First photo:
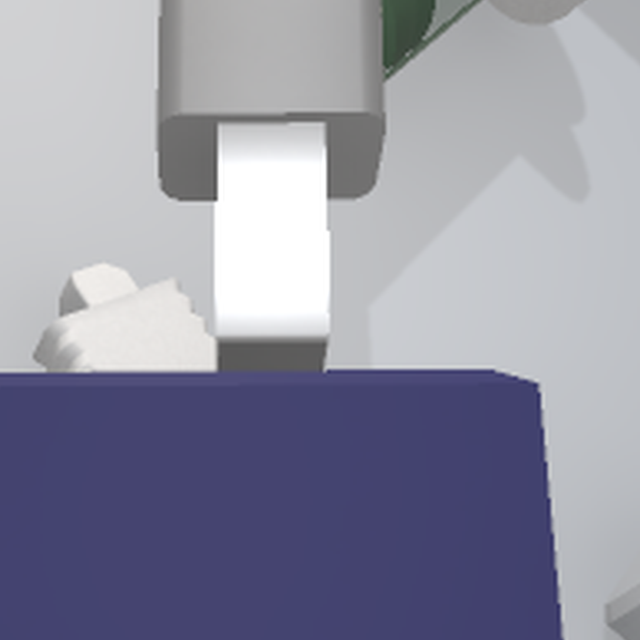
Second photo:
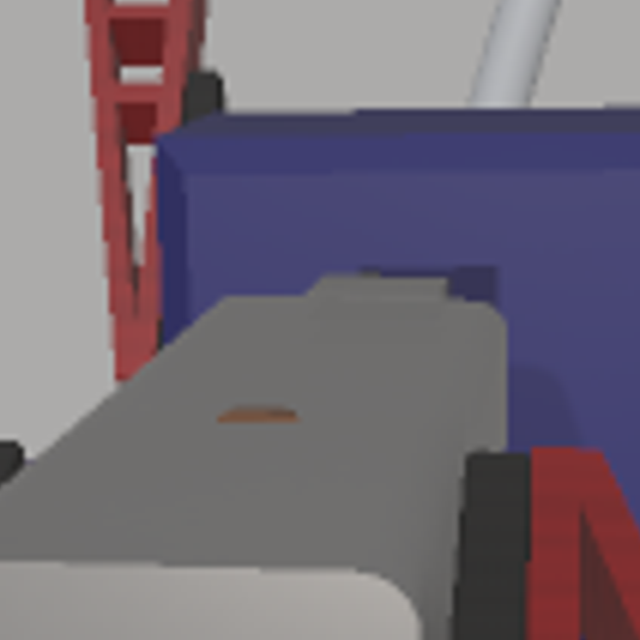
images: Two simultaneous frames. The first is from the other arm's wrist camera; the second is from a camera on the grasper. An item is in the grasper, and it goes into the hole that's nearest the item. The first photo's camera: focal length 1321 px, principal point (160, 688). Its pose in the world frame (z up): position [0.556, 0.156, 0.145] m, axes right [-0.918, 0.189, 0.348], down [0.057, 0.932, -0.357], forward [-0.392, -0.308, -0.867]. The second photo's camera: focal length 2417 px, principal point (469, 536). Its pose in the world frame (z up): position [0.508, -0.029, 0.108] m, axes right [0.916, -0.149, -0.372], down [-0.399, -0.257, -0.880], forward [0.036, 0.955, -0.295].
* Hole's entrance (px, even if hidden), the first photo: (238, 446)
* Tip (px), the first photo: (270, 368)
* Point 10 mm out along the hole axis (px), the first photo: (235, 314)
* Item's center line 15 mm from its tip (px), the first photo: (269, 179)
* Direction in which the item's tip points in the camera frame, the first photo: [-0.02, 0.96, -0.28]
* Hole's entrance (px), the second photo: (429, 336)
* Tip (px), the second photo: (386, 337)
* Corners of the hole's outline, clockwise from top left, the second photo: (359, 268), (497, 266), (498, 403), (362, 404)
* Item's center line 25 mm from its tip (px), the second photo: (338, 415)
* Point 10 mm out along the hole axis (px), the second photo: (419, 362)
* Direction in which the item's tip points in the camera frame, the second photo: [0.06, -0.23, 0.97]
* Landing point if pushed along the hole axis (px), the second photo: (392, 324)
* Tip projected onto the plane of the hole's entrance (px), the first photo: (272, 441)
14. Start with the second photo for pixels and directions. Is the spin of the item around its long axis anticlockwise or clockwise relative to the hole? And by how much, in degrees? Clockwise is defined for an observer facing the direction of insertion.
Clockwise, 2°
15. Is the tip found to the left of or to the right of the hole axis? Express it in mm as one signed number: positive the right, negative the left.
-2
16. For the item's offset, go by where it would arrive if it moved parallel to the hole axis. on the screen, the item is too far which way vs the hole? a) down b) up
b
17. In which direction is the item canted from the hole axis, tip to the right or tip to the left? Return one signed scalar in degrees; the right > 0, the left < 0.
+1
